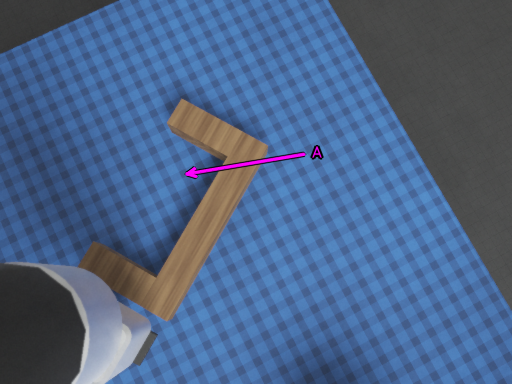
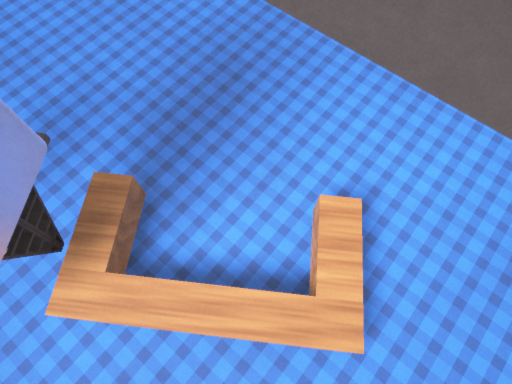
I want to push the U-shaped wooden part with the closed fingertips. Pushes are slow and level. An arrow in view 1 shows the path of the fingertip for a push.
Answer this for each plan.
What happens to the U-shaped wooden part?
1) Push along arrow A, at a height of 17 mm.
It slides, and turns counterclockwise by about 30° (seen from above).
